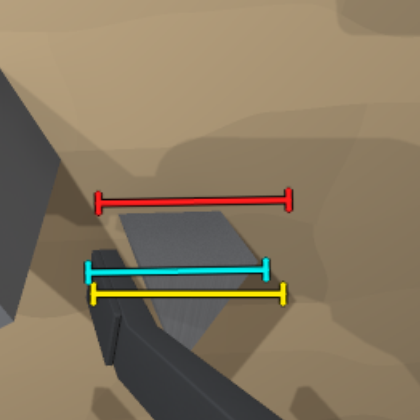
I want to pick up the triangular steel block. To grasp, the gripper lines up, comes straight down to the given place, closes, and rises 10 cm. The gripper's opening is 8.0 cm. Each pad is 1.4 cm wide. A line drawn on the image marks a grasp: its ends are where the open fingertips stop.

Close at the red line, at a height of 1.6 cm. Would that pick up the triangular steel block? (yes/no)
no
